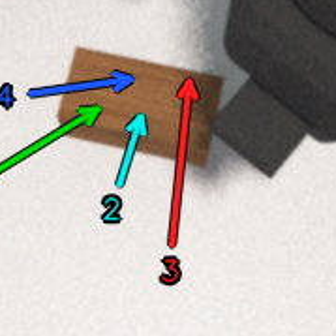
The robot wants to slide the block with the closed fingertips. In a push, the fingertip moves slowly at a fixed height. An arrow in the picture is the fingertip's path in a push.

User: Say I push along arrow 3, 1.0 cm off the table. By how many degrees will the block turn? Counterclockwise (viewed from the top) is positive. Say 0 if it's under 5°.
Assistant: 61
